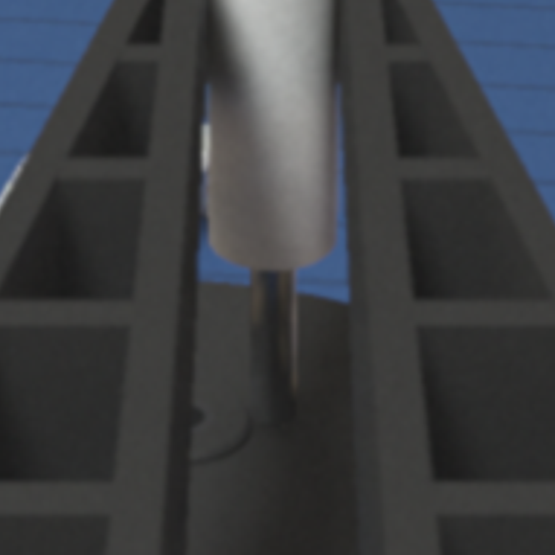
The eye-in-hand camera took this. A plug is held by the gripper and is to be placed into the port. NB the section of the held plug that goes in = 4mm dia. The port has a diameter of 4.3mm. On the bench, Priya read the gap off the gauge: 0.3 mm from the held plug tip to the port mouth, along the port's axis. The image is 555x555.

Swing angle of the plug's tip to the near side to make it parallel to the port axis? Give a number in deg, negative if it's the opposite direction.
5

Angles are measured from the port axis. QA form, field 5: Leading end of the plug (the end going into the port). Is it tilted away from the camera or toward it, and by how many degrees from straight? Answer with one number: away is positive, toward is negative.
5°
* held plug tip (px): [273, 418]
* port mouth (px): [180, 417]
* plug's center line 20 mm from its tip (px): [273, 215]
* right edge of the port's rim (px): [205, 417]
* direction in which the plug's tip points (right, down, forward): [0.00, 0.93, 0.36]
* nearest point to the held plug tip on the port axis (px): [180, 414]
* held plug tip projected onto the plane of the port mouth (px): [273, 420]
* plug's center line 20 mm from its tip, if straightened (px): [275, 206]
